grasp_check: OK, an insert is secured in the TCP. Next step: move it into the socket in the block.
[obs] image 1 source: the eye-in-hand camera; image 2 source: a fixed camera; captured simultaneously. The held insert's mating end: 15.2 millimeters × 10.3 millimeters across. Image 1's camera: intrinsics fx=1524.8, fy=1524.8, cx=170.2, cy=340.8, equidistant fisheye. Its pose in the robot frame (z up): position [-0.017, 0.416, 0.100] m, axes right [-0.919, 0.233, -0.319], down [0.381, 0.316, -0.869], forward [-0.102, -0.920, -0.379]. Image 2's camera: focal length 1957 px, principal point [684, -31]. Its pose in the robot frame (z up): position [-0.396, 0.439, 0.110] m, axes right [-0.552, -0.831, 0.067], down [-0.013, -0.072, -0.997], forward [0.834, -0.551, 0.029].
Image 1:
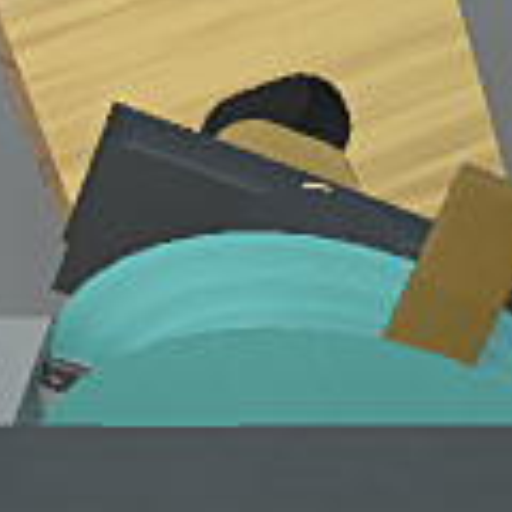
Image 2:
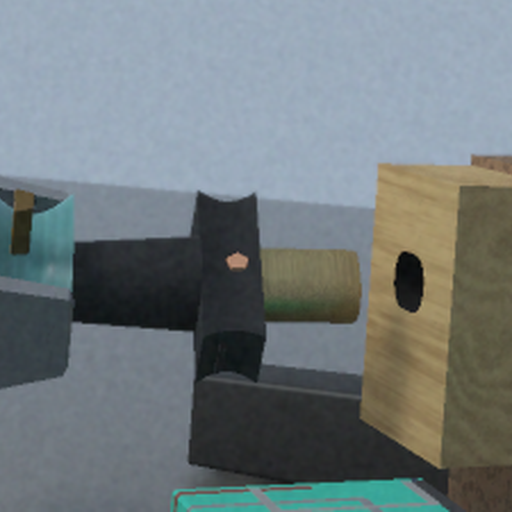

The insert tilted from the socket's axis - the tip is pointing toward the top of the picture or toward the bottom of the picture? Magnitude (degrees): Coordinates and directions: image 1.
up, 3 degrees
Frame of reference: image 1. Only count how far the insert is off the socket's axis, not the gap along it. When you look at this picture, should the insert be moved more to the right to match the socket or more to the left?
right
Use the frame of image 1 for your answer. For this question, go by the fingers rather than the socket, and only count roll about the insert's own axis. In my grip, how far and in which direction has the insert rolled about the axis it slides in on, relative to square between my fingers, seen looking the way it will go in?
21° clockwise
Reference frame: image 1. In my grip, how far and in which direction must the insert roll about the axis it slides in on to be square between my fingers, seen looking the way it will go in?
21° counterclockwise
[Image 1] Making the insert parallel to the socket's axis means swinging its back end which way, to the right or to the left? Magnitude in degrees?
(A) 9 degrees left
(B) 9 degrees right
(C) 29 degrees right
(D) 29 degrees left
B
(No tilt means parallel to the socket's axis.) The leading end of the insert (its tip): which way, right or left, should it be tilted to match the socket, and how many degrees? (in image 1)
Left, 9°
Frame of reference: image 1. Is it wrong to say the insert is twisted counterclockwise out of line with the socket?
Yes
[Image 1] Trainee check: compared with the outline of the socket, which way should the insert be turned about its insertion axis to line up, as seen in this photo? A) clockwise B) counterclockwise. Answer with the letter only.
B
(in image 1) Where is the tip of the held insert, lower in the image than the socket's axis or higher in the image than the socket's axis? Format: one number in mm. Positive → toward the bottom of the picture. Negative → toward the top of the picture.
1.9
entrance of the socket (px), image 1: [275, 135]
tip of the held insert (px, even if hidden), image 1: [278, 178]
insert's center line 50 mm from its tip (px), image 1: [328, 410]
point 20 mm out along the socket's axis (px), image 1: [323, 185]
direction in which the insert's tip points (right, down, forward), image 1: [0.00, -0.40, 0.92]
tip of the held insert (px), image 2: [355, 286]
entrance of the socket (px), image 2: [408, 281]
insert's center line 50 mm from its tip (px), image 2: [85, 282]
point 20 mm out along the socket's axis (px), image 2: [309, 282]
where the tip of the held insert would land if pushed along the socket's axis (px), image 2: [404, 286]
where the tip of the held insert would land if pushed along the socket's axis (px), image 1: [257, 154]
